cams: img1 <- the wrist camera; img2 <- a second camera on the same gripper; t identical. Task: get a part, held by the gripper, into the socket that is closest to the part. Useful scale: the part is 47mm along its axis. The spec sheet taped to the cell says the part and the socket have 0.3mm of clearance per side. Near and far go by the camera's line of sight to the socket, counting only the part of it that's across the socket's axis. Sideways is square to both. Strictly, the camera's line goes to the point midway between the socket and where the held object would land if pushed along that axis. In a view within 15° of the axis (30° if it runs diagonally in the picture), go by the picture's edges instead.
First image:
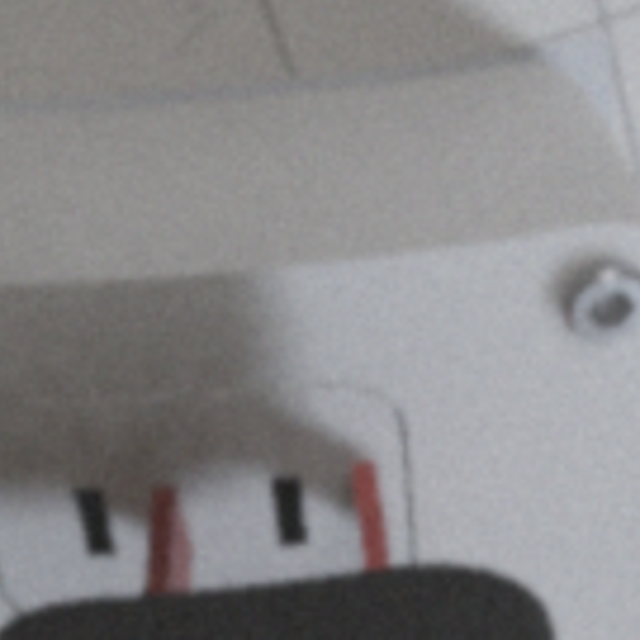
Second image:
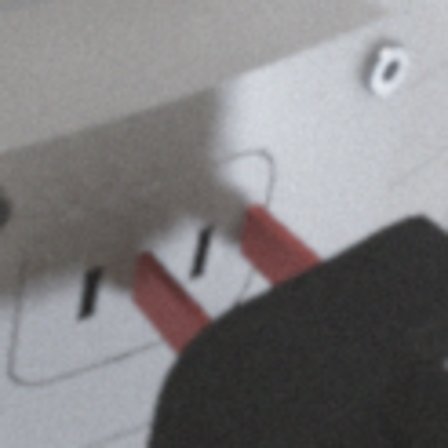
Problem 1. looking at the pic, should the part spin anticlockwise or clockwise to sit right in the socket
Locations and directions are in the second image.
clockwise

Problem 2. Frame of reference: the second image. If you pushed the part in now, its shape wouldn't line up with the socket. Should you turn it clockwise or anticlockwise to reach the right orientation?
Turn it clockwise.

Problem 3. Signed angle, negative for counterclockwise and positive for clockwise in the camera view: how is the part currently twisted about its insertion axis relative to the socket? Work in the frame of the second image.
-3.3°

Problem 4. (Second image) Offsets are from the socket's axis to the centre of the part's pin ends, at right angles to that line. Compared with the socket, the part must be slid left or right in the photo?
Left

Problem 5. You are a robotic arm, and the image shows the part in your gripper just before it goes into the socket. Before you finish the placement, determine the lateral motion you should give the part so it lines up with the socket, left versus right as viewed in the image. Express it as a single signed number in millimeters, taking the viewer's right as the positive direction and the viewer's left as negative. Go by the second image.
-4.8 mm
